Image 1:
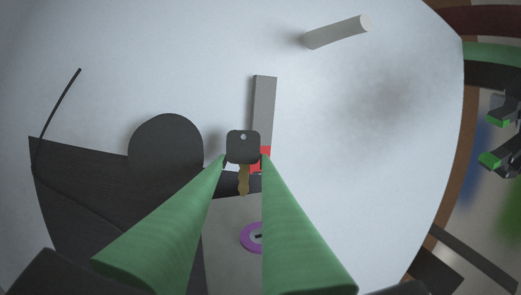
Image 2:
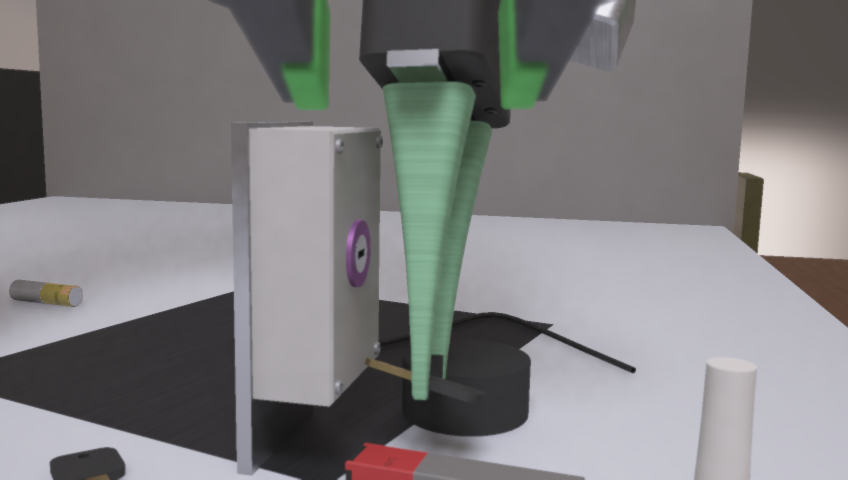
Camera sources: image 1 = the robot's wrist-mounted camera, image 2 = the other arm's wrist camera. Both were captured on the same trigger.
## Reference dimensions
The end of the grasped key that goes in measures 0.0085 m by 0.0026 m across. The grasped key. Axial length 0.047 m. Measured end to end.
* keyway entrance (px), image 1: x=262, y=235
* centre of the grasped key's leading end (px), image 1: x=242, y=195
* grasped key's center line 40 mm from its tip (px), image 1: x=243, y=140
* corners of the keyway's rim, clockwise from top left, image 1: x=254, y=235, x=269, y=232, x=271, y=235, x=255, y=238
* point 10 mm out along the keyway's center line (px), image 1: x=262, y=221
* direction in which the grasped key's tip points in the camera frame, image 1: [-0.03, 1.00, 0.08]
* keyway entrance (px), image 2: x=361, y=253
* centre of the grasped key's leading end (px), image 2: x=366, y=360
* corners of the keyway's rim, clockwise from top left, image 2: x=357, y=251, x=364, y=247, x=364, y=255, x=357, y=259
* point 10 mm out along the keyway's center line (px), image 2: x=386, y=255
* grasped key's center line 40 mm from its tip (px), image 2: x=462, y=392
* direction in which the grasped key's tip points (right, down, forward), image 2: [-0.93, -0.26, 0.28]
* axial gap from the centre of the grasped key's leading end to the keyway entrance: 0.18 cm
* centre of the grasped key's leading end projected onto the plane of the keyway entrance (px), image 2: x=361, y=360
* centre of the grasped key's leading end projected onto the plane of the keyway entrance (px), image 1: x=242, y=198
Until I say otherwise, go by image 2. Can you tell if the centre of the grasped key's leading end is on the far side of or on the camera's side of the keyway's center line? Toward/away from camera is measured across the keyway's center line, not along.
far side
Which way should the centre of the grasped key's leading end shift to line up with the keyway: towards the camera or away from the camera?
towards
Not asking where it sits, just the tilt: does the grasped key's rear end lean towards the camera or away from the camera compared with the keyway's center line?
towards
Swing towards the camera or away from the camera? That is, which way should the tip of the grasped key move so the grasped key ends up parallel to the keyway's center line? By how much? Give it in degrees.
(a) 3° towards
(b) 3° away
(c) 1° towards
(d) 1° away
a
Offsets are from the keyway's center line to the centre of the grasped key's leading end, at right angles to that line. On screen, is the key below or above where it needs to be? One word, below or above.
below
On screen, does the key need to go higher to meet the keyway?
Yes
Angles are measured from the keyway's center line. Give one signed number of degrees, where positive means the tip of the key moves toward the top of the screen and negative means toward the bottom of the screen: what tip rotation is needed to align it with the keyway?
-12
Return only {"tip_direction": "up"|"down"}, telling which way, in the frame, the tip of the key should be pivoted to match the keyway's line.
{"tip_direction": "down"}
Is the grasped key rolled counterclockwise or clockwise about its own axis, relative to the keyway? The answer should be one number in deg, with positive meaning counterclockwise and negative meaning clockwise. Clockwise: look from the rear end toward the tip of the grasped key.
-17
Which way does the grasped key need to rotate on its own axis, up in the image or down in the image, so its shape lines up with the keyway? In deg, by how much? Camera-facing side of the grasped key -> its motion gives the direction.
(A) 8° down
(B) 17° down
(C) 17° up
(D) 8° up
B
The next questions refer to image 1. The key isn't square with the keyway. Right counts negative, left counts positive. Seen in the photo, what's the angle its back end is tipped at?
-3°
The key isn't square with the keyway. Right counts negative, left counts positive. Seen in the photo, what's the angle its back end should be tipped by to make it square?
3°
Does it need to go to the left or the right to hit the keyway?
right
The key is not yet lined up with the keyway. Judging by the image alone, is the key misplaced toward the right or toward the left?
Toward the left
